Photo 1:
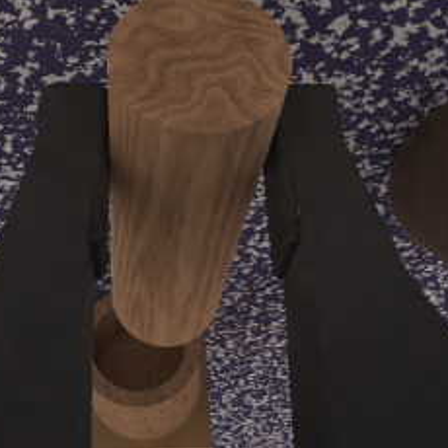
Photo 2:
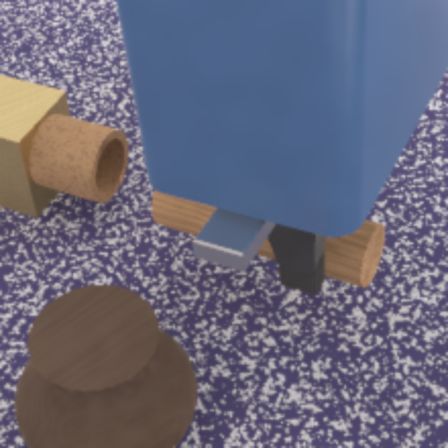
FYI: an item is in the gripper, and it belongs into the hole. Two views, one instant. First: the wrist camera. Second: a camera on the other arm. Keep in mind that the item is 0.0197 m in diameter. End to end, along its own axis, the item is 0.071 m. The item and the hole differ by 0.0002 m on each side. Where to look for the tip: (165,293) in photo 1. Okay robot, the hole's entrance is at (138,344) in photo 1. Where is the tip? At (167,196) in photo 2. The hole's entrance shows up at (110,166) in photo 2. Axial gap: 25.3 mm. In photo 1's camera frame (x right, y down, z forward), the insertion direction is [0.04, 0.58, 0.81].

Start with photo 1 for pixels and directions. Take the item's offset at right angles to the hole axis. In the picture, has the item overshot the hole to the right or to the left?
It has overshot to the right.
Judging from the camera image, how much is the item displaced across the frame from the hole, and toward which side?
6.2 mm toward the right
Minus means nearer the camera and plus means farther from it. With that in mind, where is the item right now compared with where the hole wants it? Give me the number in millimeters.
-0.7 mm
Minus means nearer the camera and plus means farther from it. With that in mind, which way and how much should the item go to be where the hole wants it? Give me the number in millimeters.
+0.7 mm
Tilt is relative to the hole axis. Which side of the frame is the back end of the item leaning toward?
Right
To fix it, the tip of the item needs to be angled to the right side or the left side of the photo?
It needs to be angled to the right side.
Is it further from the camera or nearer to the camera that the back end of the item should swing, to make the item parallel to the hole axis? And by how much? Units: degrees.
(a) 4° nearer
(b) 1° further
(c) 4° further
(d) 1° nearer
c
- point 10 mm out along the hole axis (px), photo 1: (135,325)
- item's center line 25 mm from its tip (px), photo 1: (173,237)
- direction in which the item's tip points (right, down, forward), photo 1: [-0.03, 0.52, 0.85]
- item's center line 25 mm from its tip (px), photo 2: (234,215)
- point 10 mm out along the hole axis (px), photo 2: (135,173)
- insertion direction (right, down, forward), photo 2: [-0.90, -0.26, 0.35]
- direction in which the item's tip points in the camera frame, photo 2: [-0.86, -0.25, 0.45]
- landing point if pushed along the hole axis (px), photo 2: (101,177)
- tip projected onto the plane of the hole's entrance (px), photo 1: (168,344)
